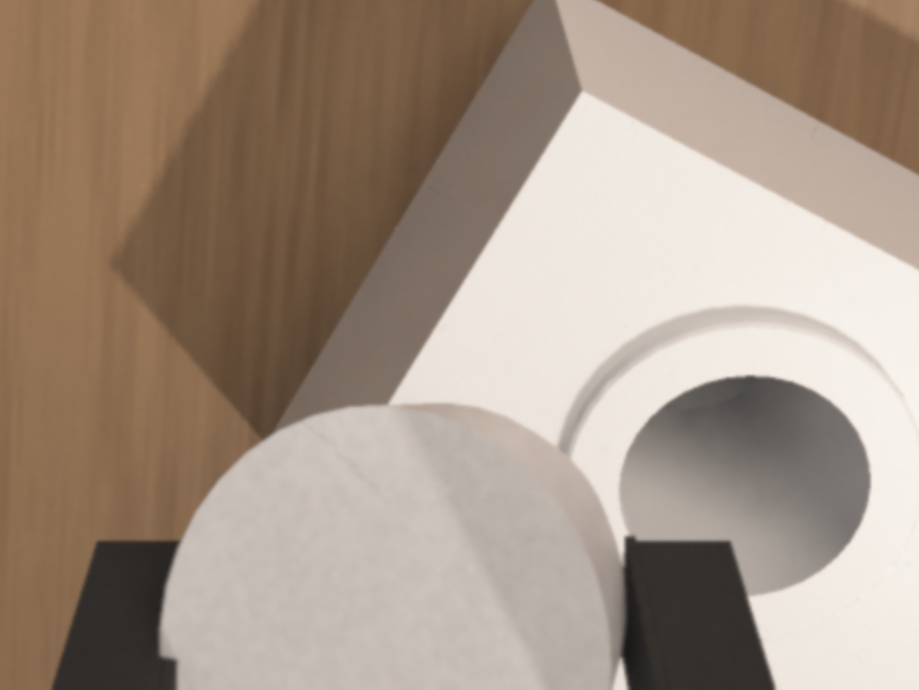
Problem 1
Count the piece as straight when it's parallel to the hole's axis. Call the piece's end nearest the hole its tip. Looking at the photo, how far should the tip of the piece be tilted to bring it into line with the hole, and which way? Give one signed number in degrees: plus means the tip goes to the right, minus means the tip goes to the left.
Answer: -7°
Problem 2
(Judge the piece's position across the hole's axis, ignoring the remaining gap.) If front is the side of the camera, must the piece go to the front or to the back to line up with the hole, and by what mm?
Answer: To the back, 22.9 mm.
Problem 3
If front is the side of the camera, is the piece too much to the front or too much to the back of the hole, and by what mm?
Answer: Too much to the front, 22.9 mm.
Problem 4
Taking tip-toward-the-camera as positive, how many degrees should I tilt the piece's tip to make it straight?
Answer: 30 degrees
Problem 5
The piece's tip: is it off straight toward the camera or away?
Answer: Away, by 30°.
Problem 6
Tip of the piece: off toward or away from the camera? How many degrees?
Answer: Away, 30°
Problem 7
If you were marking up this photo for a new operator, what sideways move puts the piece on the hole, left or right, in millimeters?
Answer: Right, 24.7 mm
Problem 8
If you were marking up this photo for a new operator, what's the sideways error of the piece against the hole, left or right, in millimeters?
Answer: Left, 24.7 mm
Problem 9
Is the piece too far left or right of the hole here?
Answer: left
